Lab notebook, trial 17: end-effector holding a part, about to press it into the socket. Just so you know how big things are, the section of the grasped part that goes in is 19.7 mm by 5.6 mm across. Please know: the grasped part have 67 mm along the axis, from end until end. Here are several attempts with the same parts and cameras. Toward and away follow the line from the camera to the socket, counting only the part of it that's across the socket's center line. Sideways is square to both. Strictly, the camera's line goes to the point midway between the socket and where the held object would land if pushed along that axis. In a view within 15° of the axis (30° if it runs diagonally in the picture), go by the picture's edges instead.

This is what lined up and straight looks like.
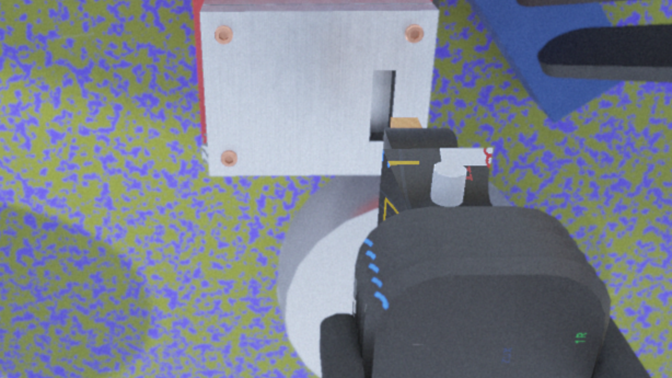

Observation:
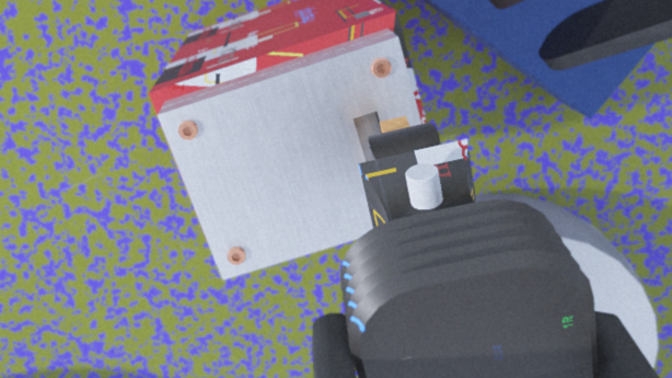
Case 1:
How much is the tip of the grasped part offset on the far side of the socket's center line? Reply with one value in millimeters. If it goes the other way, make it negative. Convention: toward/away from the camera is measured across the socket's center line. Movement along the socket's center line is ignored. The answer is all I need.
-1.1
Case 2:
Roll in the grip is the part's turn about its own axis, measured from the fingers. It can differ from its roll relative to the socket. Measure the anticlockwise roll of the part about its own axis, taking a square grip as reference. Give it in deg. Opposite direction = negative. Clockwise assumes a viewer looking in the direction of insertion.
13.9
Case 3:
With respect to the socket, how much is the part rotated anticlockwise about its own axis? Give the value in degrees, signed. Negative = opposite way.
-3.7
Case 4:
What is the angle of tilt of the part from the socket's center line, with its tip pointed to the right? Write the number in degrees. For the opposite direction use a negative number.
5.2
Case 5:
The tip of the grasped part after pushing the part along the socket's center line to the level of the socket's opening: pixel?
[391, 140]
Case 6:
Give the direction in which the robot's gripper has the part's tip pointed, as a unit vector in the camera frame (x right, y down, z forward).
[-0.01, -0.44, 0.90]

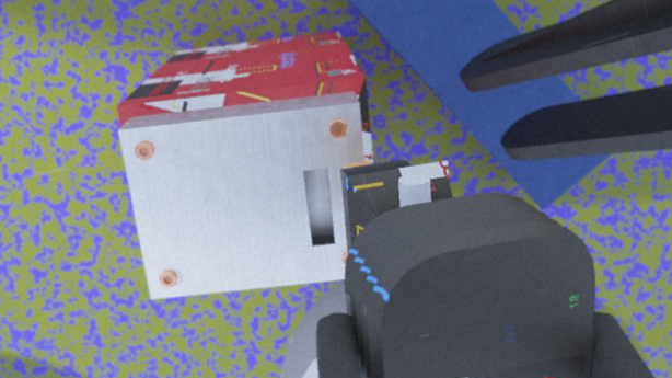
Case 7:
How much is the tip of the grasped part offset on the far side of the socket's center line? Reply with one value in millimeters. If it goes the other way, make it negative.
-4.3
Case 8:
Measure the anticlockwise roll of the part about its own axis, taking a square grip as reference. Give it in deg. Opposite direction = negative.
5.7
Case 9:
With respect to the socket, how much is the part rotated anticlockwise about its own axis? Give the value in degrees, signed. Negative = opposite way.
-1.0
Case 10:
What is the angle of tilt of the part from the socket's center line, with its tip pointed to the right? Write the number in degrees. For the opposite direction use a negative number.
-10.4
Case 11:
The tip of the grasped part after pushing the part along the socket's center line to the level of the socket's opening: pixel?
[350, 185]
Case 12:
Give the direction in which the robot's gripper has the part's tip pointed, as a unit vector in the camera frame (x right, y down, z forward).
[-0.16, -0.25, 0.95]

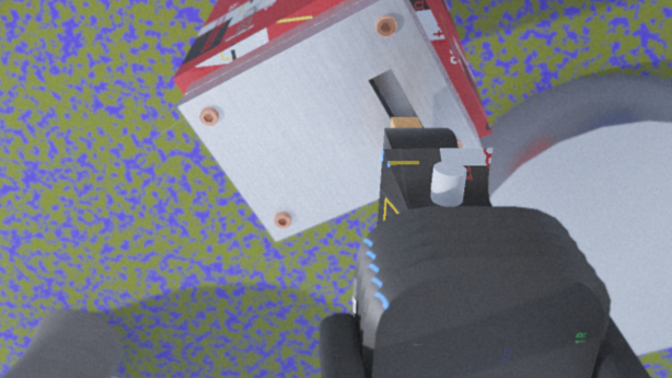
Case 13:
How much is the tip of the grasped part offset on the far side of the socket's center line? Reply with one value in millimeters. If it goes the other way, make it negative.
6.3
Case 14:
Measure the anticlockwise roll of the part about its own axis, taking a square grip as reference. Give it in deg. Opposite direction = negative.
0.0
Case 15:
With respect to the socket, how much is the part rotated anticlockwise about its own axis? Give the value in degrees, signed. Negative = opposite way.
-30.8
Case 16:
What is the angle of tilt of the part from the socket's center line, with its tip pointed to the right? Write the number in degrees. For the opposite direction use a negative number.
-6.8
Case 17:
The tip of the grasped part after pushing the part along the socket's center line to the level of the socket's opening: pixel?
[396, 134]
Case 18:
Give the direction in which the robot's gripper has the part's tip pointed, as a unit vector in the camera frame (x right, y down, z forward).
[-0.01, -0.44, 0.90]

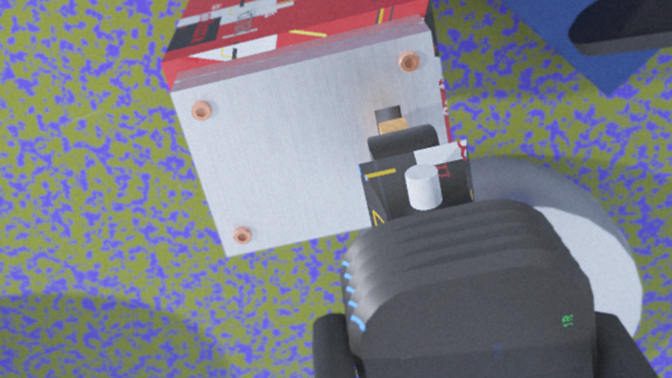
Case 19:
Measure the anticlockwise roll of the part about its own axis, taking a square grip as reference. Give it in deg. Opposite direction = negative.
13.8
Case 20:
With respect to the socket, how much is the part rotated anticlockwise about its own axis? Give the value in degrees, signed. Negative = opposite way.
0.0
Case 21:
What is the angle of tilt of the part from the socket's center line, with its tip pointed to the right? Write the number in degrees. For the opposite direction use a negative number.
-0.2
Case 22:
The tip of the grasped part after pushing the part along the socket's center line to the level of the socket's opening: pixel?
[394, 146]
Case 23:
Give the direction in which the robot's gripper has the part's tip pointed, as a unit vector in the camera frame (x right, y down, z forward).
[-0.01, -0.44, 0.90]

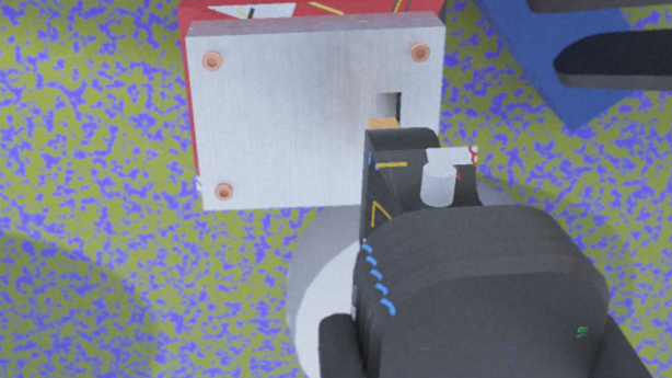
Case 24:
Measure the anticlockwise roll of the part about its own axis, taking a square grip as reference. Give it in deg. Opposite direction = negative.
0.0
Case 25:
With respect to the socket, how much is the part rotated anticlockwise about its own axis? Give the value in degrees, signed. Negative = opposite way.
-2.1
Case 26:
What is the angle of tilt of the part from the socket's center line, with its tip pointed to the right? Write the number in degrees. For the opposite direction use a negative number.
-4.8
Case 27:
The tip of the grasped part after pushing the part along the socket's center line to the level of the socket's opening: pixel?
[369, 132]
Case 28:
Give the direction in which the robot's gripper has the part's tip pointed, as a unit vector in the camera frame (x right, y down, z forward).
[-0.09, -0.44, 0.89]

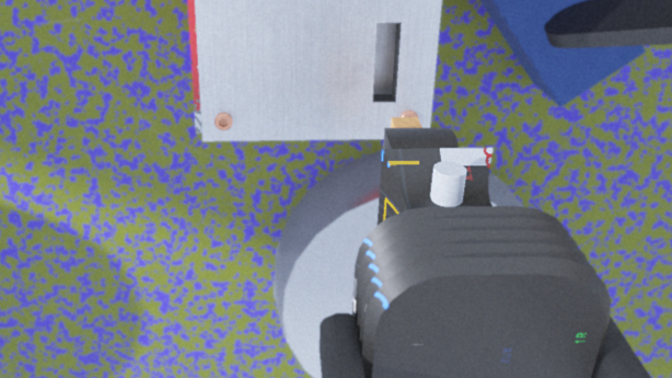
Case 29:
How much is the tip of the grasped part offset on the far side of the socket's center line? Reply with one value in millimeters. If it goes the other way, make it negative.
12.8
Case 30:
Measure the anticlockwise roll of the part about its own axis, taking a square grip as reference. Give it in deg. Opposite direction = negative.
0.0
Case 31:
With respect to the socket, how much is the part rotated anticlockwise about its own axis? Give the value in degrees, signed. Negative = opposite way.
0.0
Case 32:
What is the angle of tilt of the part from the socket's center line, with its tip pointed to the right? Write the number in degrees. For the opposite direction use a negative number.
1.8
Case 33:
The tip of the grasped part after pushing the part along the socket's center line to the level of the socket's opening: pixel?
[384, 118]
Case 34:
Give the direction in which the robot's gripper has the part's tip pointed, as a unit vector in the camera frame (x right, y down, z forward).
[-0.01, -0.44, 0.90]

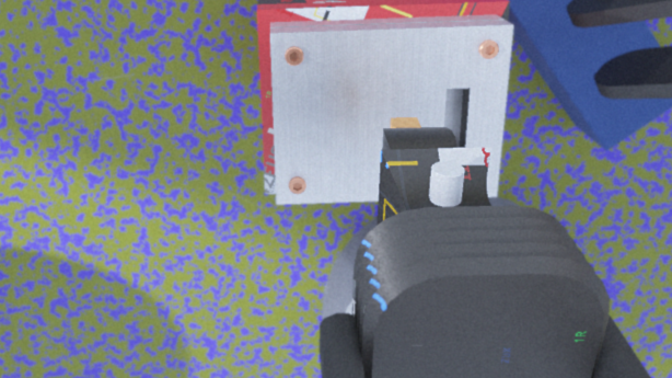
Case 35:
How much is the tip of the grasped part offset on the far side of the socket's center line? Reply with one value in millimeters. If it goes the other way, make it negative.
-10.4
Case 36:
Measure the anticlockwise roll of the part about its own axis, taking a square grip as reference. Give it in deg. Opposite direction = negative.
1.0
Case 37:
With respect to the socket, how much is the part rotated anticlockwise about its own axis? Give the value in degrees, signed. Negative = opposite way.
-0.5
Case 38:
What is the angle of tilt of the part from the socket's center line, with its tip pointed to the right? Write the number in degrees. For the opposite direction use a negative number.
3.0
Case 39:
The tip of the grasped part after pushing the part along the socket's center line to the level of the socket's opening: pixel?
[385, 123]
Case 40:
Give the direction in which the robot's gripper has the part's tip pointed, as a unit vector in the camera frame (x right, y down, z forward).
[-0.01, -0.44, 0.90]
